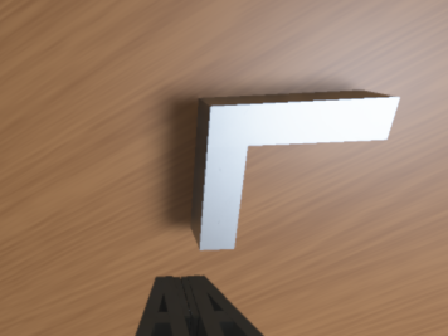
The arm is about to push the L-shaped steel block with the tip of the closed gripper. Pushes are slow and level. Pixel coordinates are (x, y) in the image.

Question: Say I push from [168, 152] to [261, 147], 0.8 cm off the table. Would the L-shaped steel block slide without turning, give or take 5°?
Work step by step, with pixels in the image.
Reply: In the image, it goes mostly right.
The center of mass is at [256, 149]. Projected to the push's height, it's at [251, 146].
The push's line passes through the center of mass.
Pushing right, through the center of mass, slides it with almost no turn.
Answer: Yes
